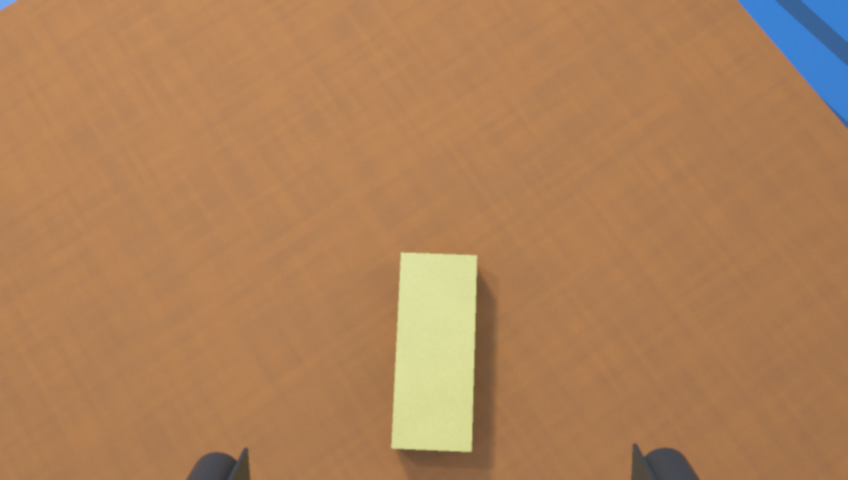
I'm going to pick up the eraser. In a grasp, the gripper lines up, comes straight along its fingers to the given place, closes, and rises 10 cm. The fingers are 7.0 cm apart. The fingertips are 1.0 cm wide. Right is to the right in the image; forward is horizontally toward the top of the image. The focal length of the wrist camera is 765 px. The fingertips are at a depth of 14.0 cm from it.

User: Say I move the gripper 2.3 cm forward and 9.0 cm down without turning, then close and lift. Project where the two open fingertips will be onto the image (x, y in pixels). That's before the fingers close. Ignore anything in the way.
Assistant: (323, 372) and (552, 369)

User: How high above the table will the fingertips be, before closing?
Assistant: 0.7 cm

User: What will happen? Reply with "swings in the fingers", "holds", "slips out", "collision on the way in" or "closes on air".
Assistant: holds

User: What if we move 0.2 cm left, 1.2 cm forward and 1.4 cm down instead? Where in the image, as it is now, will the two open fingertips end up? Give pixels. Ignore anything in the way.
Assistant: (259, 408) and (600, 404)

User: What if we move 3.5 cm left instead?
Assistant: (60, 470) and (438, 467)

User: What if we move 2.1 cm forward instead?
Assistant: (255, 357) and (624, 352)

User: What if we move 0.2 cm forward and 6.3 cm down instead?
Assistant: (307, 444) and (572, 442)
